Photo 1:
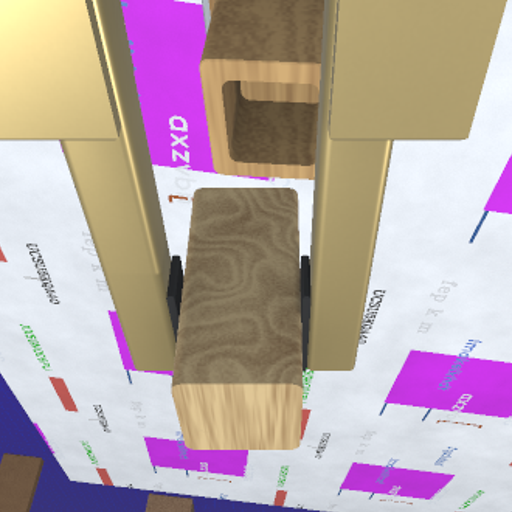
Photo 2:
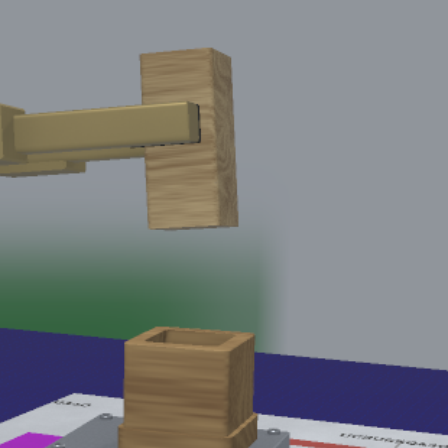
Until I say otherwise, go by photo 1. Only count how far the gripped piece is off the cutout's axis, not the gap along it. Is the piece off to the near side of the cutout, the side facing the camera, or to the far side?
far
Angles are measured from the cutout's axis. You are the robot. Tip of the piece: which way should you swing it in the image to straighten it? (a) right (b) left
a
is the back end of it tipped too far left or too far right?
right
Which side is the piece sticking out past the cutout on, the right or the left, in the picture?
left
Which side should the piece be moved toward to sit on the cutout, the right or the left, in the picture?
right
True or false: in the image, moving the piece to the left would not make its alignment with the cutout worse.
False
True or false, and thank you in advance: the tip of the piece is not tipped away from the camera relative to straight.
False
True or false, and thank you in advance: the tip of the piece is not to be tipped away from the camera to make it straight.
True
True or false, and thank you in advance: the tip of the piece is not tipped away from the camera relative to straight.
False
